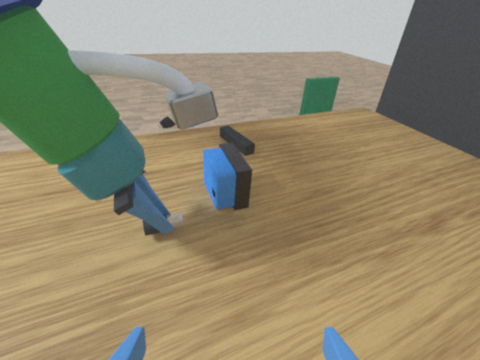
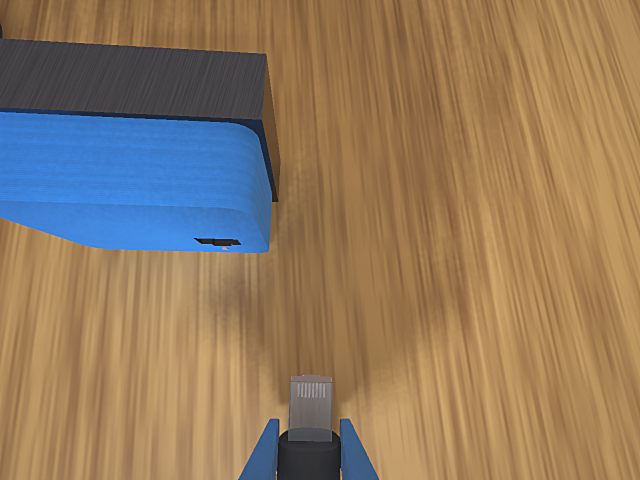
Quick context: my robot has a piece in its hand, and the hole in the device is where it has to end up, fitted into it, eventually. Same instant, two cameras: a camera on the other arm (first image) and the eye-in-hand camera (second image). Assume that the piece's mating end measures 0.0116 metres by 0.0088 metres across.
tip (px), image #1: (183,218)
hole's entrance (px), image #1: (213,192)
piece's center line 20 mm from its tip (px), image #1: (162,223)
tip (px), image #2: (311,378)
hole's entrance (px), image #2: (218,241)
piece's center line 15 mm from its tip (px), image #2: (309,437)
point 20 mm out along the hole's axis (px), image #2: (212,310)
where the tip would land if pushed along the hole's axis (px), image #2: (314,246)
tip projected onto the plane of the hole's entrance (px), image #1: (221,211)

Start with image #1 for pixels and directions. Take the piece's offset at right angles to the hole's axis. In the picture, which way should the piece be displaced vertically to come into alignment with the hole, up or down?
Up

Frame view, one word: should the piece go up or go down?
up

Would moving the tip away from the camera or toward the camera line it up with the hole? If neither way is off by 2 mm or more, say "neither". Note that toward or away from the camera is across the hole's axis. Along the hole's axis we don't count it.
away

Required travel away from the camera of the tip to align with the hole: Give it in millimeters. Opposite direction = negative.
+19.9

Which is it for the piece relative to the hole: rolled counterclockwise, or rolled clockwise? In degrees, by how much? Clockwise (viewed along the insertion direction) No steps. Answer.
2 degrees counterclockwise

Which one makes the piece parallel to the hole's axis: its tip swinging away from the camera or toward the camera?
away

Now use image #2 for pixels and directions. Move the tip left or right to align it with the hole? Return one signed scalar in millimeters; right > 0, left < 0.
-28.8

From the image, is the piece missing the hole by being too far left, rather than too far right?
No
